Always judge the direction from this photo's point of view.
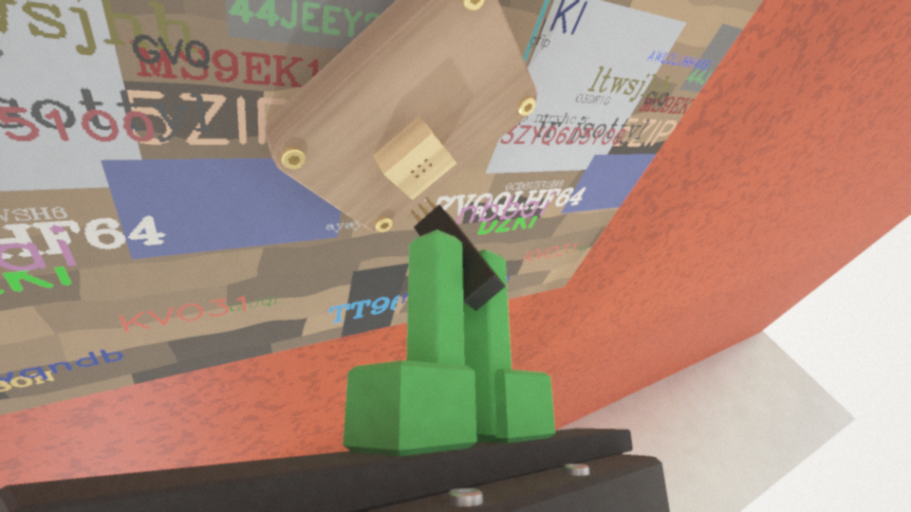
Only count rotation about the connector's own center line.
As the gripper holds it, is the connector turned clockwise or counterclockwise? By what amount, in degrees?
Clockwise, 16°

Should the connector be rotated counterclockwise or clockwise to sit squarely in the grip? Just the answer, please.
Counterclockwise
